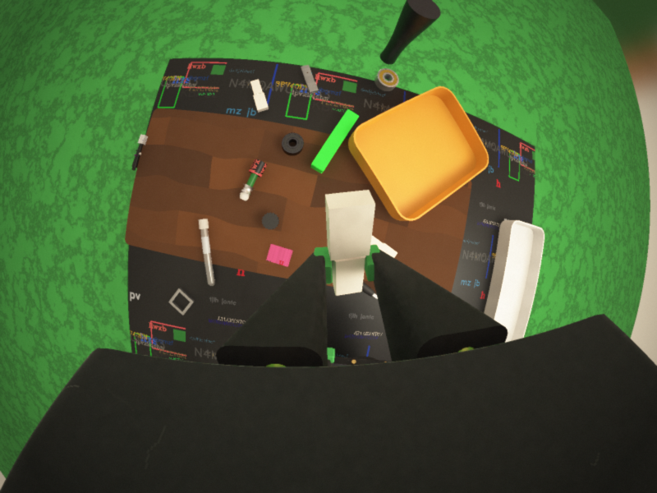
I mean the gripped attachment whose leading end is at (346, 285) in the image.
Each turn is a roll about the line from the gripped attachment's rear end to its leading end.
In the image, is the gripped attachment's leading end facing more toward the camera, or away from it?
Away
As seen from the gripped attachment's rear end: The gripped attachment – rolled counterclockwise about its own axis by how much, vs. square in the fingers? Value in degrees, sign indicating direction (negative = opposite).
7
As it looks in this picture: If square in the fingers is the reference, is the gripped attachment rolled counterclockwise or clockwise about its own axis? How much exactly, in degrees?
7° counterclockwise
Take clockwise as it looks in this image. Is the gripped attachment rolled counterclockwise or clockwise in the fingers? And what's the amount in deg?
7° counterclockwise
